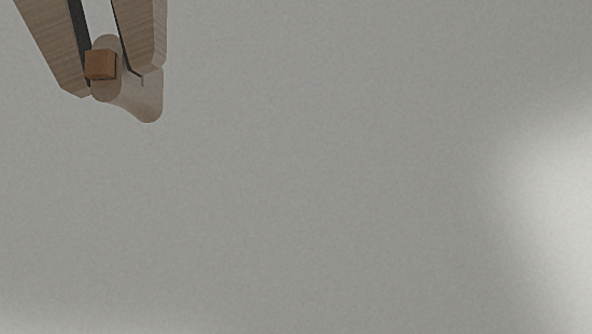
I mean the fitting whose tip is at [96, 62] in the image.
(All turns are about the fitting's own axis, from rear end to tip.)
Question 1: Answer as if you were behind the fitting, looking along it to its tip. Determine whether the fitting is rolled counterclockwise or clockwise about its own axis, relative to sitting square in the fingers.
counterclockwise

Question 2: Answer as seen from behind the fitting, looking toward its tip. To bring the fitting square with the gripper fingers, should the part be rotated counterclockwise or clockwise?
clockwise

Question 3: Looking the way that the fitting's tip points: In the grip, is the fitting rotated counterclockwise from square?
yes
